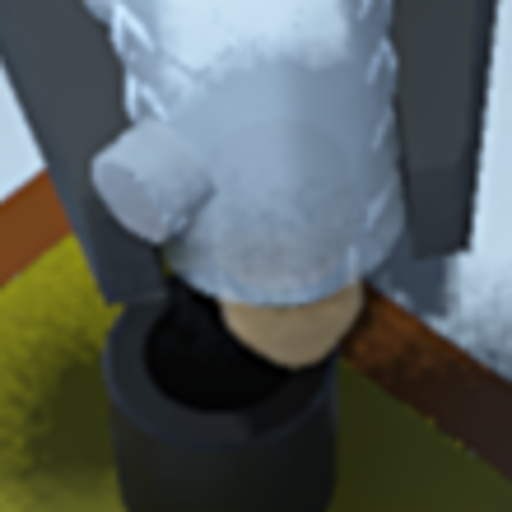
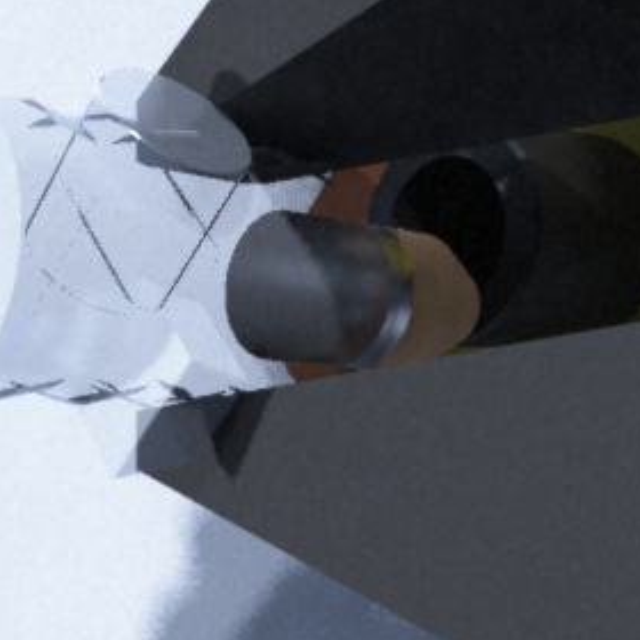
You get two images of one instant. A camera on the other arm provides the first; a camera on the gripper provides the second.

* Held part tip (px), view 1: [297, 333]
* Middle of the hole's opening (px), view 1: [220, 350]
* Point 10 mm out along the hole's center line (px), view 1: [215, 259]
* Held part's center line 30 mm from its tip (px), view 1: [254, 30]
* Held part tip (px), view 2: [449, 307]
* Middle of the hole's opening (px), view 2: [443, 233]
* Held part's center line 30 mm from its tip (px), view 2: [104, 263]
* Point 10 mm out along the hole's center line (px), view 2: [343, 226]
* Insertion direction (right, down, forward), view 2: [0.81, -0.07, 0.58]
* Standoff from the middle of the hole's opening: 0.0003 m
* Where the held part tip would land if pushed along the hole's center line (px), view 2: [453, 308]
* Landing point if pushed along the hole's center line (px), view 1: [297, 336]
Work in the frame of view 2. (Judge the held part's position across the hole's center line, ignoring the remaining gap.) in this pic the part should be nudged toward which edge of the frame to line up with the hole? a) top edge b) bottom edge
a
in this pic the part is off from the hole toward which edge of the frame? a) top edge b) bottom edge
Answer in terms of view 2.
b
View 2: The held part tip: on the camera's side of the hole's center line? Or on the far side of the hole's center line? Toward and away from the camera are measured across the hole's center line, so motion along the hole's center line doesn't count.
Camera's side
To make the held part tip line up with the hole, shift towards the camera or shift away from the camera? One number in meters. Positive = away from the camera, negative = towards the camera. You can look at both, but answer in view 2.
0.0014
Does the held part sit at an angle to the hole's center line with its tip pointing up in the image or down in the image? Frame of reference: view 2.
Down
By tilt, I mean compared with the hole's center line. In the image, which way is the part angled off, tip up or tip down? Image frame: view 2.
Tip down
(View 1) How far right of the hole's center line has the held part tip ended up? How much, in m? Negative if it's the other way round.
0.0053
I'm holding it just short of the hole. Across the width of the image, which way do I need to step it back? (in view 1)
To the left.
